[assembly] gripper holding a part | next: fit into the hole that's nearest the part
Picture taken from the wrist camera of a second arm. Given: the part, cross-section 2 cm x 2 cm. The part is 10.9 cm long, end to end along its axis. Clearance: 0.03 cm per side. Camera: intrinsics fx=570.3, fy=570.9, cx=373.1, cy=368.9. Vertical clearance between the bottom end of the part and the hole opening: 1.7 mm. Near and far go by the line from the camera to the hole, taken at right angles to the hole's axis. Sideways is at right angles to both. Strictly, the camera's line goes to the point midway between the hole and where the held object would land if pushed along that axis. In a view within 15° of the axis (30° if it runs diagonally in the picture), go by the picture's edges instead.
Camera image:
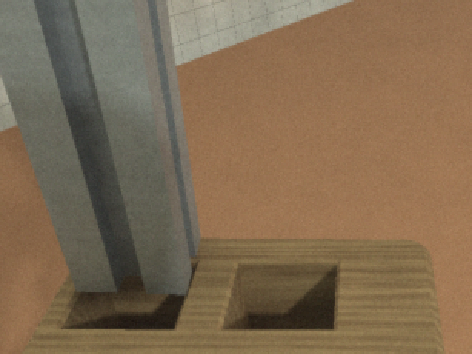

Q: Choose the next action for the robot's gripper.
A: Tilt the part's top 4.2° to the left, pivoting on its lower end. Turn it 3.3° clockwise, as seen from its top. Move the part 3.8 mm to the left and 6.1 mm nearer to the camera. Then slide it straight in.
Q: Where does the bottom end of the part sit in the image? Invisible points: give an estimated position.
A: [142, 262]
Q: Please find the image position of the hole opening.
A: [131, 291]
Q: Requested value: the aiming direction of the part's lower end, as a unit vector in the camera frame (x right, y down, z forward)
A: [-0.09, 0.70, 0.71]
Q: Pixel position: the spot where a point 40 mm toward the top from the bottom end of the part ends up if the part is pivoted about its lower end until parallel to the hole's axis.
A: [69, 43]
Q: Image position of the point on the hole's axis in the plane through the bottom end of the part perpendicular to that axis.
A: [129, 284]
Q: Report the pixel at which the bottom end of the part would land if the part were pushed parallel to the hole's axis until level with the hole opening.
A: [145, 269]
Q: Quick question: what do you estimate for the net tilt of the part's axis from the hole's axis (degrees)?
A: 4.3°
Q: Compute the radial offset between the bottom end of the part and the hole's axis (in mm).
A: 7.2 mm
